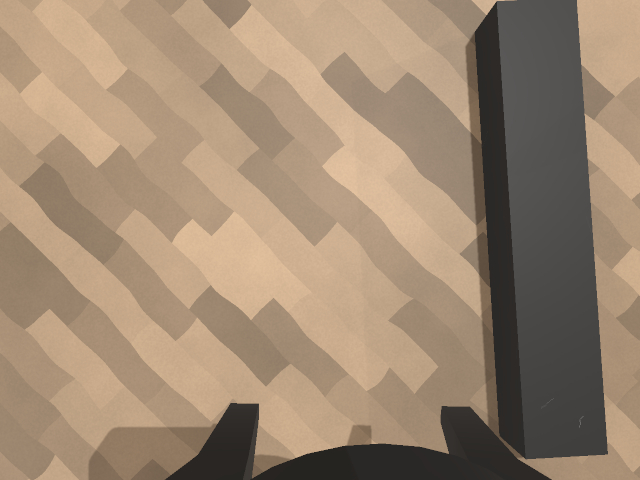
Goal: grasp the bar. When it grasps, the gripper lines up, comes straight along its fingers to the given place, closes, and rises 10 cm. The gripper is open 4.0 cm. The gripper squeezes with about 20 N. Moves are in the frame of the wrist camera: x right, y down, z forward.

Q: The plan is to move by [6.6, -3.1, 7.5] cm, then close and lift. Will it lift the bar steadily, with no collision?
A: Yes.
